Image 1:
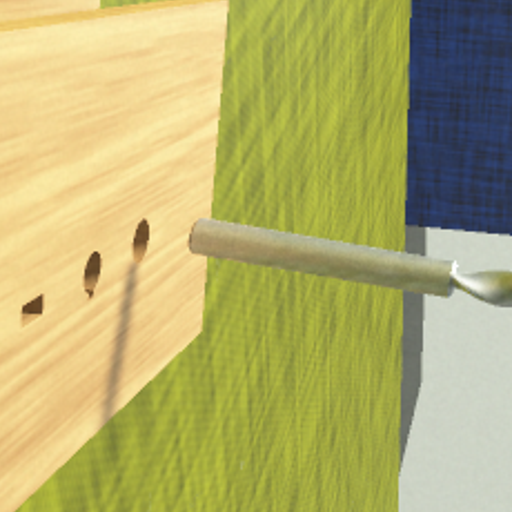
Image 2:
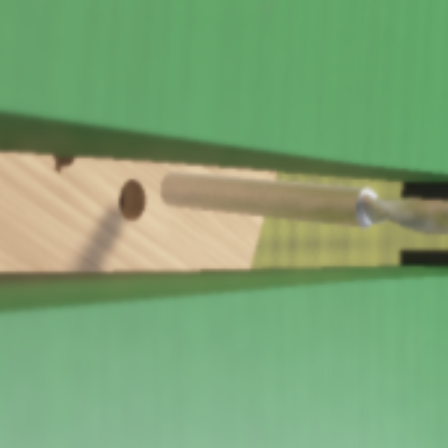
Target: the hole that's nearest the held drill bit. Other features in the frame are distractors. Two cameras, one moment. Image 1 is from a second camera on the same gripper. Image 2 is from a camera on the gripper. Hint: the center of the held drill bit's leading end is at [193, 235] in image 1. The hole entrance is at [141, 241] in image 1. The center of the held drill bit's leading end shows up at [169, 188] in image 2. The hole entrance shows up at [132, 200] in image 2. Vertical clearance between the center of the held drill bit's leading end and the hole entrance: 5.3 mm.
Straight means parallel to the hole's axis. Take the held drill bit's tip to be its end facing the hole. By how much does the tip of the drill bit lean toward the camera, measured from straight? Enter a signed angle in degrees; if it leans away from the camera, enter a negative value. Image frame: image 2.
-3°
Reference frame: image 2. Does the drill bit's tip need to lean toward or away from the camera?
It needs to lean toward the camera.
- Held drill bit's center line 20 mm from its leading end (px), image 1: [391, 269]
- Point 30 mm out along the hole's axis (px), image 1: [439, 269]
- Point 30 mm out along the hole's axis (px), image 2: [361, 205]
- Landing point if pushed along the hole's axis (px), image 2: [133, 188]
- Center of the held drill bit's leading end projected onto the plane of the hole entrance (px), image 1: [140, 229]
